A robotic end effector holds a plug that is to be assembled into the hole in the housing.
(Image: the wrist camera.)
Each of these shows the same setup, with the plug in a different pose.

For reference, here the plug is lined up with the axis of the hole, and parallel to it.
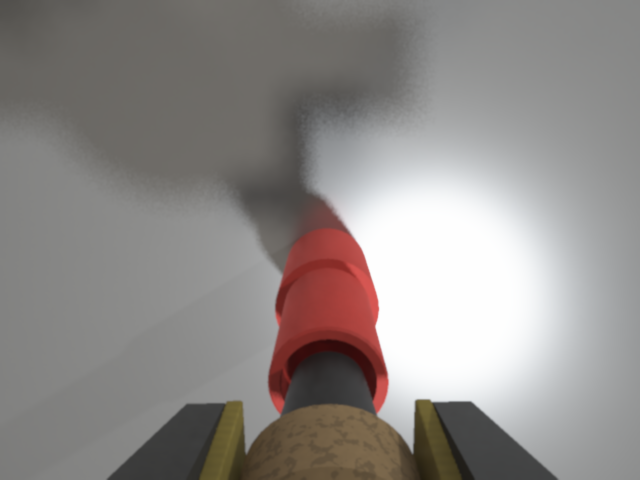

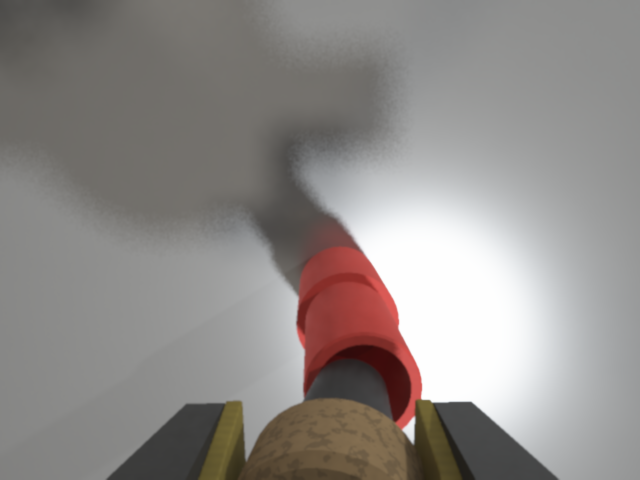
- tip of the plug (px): (349, 394)

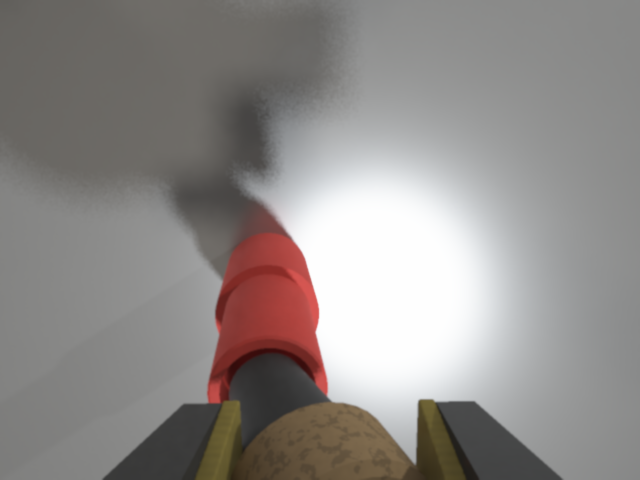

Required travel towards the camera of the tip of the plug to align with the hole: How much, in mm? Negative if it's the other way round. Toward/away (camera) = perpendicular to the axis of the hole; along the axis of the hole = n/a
-1.6
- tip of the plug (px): (266, 388)

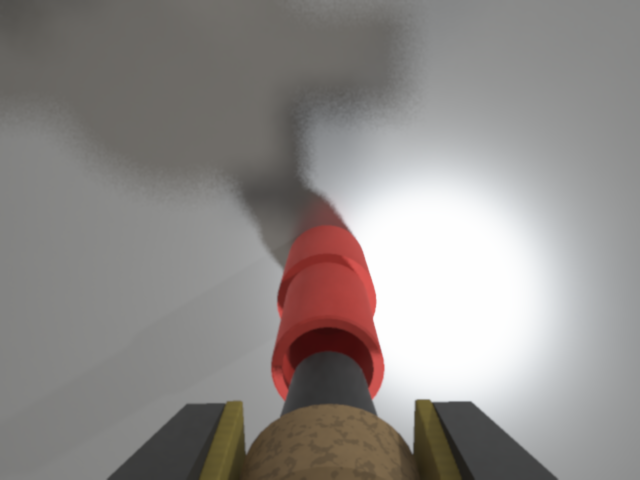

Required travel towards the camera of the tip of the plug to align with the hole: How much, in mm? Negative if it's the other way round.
0.0
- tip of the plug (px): (328, 385)

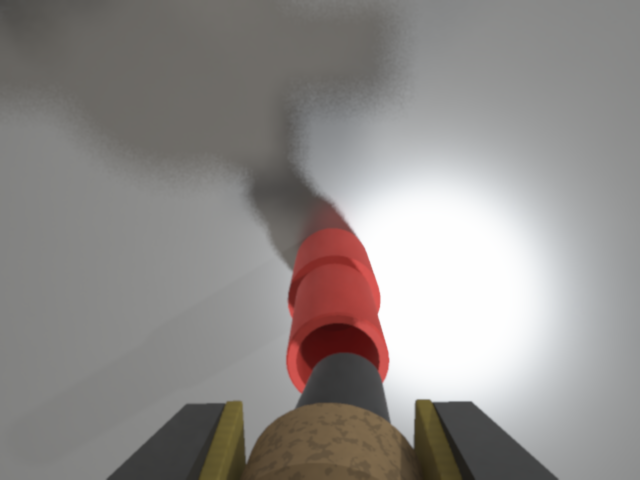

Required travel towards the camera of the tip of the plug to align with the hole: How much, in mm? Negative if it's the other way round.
-2.1
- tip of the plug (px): (345, 387)
